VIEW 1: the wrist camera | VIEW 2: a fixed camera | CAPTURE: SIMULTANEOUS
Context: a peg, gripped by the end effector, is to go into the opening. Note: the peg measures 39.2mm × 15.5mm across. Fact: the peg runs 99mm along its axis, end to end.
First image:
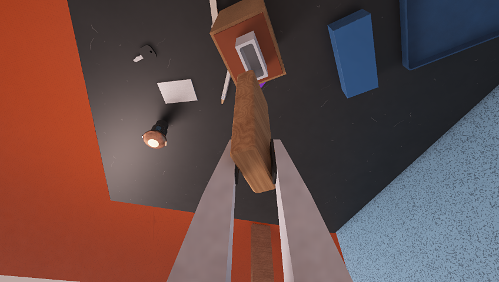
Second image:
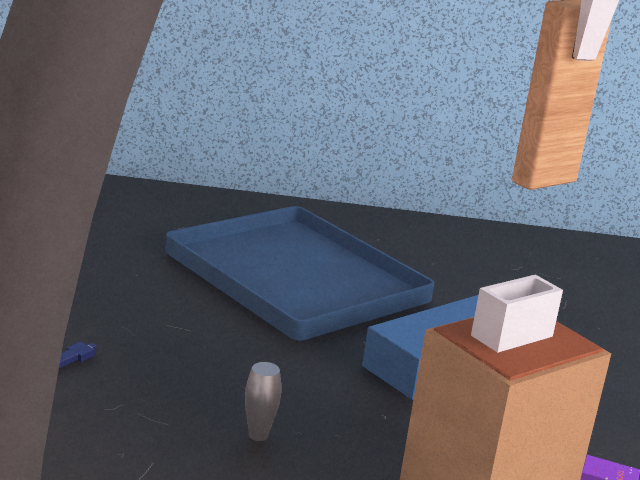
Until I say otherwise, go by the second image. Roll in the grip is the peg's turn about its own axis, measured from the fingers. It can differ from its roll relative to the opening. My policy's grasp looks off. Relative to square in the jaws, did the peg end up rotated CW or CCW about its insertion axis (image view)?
CCW

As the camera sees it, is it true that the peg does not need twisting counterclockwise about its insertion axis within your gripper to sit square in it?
Yes
